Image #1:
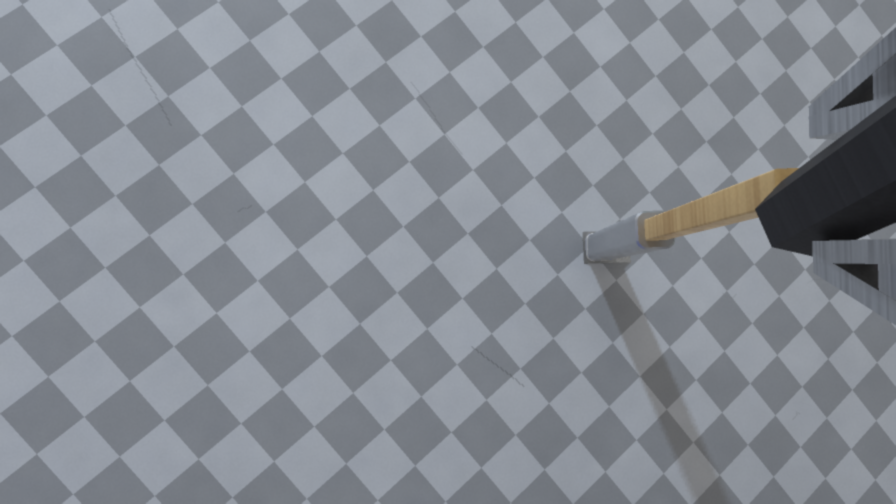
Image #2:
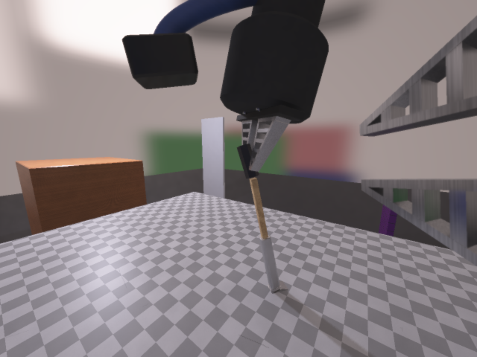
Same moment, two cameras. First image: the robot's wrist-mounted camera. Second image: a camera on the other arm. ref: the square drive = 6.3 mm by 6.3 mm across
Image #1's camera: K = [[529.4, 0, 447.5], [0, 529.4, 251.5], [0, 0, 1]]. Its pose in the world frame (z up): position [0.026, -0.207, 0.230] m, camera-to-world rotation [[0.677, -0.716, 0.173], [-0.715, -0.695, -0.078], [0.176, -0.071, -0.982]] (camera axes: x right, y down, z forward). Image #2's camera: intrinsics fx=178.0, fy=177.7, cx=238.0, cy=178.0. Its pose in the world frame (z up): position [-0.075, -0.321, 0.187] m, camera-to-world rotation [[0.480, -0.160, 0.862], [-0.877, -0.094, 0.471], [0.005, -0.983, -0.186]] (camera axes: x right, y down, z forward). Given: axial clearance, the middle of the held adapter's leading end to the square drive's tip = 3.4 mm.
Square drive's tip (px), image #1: (794, 186)
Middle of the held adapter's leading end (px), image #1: (797, 219)
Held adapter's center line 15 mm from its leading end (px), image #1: (858, 183)
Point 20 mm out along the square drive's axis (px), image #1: (886, 157)
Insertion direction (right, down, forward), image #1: [0.05, 0.06, 1.00]
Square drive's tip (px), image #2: (253, 178)
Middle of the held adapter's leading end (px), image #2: (252, 177)
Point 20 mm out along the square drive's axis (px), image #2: (249, 159)
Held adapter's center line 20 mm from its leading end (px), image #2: (246, 157)
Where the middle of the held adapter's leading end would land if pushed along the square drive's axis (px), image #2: (253, 180)
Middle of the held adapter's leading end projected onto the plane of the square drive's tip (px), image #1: (784, 221)
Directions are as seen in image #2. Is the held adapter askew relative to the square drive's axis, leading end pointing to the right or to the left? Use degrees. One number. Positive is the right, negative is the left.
5.5
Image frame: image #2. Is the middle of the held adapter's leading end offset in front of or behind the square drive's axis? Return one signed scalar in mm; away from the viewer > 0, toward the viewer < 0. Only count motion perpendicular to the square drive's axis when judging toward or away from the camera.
-6.3
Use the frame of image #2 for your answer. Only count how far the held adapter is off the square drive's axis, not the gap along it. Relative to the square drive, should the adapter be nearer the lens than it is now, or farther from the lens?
Farther
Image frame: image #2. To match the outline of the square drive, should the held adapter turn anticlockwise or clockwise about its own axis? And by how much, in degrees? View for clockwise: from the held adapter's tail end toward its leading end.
13.1 degrees clockwise
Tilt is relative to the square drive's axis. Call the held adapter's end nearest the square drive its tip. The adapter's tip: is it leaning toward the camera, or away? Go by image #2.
toward
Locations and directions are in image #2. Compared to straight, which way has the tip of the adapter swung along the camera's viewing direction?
Toward the camera
